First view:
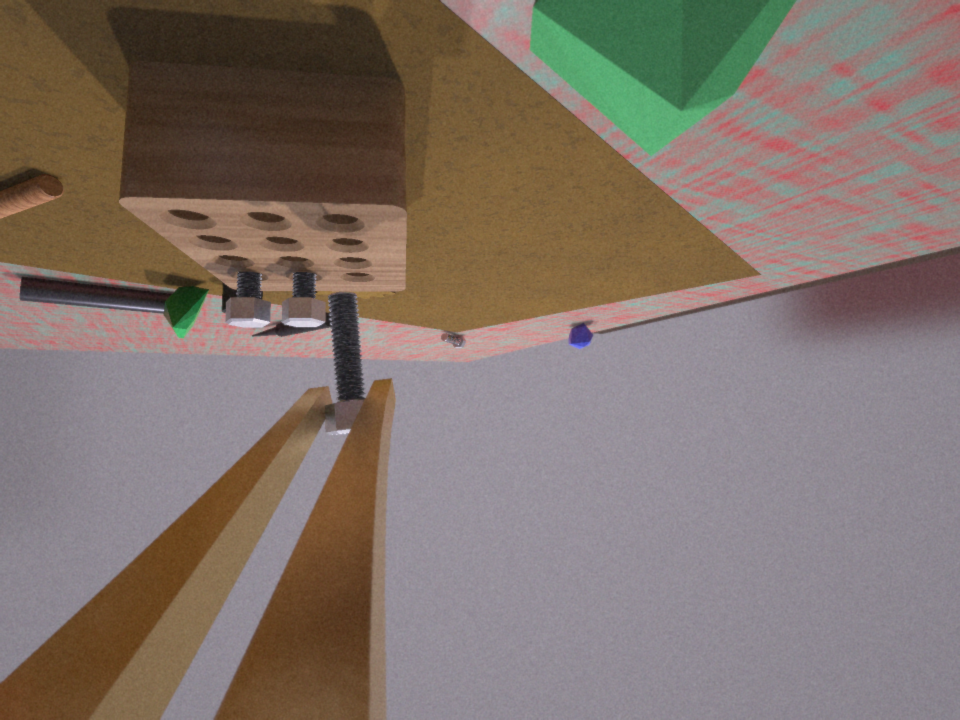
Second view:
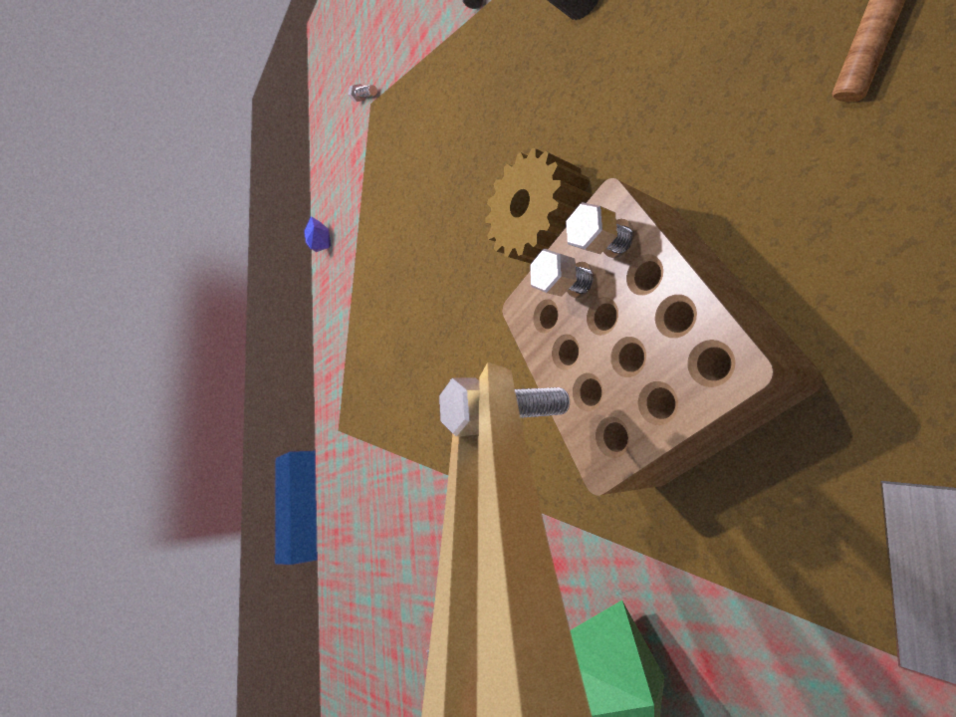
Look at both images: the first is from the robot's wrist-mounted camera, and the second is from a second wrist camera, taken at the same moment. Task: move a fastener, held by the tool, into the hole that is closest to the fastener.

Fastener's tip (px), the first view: (342, 295)
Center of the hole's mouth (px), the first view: (347, 245)
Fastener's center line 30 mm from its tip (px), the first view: (351, 404)
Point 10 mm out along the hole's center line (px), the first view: (347, 279)
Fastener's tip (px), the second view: (560, 401)
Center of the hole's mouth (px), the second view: (587, 392)
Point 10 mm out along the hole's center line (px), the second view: (565, 390)
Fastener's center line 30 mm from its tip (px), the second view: (475, 406)
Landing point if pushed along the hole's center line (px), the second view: (595, 402)
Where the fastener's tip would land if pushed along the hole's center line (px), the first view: (342, 240)
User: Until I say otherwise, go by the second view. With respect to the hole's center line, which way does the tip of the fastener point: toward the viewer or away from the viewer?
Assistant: Toward
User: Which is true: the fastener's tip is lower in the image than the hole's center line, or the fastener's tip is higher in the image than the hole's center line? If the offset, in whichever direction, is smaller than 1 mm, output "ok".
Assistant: Lower
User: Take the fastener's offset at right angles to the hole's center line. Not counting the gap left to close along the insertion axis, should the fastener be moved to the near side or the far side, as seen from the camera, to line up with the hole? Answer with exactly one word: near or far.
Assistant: far
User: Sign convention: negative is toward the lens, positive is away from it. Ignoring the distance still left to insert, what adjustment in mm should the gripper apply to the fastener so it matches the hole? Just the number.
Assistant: 3
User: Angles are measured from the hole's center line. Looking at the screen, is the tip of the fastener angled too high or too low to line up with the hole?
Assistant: Too high
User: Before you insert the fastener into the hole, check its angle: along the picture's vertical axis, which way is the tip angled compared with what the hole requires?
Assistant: Up
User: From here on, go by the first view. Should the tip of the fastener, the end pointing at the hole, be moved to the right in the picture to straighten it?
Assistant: Yes
